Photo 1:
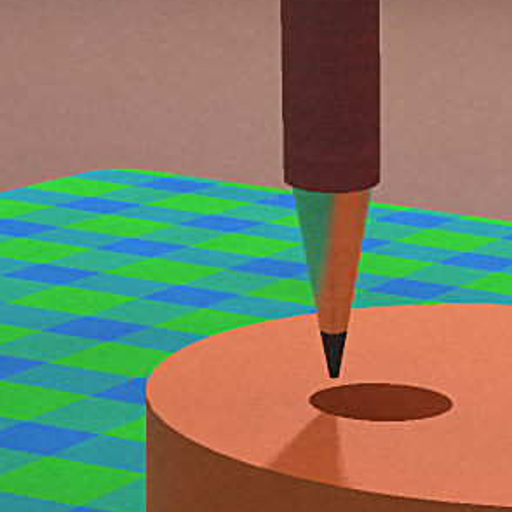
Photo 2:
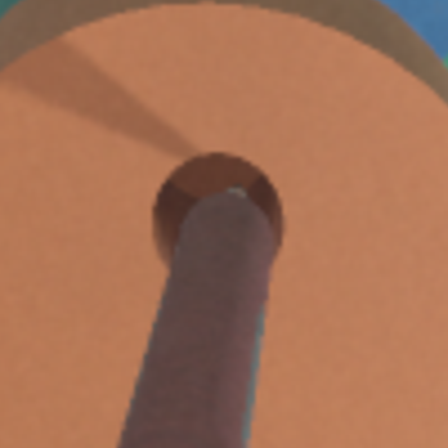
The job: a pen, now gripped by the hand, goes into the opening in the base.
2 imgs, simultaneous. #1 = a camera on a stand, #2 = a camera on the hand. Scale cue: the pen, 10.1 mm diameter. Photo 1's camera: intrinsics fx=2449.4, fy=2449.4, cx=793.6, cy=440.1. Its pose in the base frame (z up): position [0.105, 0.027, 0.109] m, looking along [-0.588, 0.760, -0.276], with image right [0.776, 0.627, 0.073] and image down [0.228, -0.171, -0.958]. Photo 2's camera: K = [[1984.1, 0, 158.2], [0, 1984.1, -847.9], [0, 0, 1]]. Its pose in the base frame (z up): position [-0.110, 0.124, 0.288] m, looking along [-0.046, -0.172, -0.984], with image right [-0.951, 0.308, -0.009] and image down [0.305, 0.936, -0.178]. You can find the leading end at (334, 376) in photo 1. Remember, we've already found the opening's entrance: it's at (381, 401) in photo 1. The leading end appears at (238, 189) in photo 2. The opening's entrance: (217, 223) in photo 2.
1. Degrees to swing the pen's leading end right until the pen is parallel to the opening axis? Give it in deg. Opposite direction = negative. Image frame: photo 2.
-5
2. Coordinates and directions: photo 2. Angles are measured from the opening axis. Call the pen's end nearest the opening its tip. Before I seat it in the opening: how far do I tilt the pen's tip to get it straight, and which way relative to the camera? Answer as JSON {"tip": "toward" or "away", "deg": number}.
{"tip": "toward", "deg": 4}
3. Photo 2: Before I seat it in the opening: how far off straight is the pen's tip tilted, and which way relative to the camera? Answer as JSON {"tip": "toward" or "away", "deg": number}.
{"tip": "away", "deg": 4}
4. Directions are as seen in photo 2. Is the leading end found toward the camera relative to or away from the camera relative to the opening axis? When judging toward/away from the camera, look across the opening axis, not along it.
Toward
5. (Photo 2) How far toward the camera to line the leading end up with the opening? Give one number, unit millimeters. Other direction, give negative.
-4
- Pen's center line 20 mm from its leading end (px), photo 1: (332, 200)
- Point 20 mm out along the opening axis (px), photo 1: (386, 222)
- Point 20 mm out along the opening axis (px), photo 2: (221, 289)
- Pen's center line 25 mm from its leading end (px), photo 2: (225, 251)
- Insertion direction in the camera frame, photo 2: [0.01, 0.18, 0.98]
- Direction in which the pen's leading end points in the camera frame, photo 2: [0.09, 0.24, 0.97]
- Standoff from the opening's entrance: 3 mm
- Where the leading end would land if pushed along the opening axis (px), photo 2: (237, 181)
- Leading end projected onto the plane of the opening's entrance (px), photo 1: (333, 399)
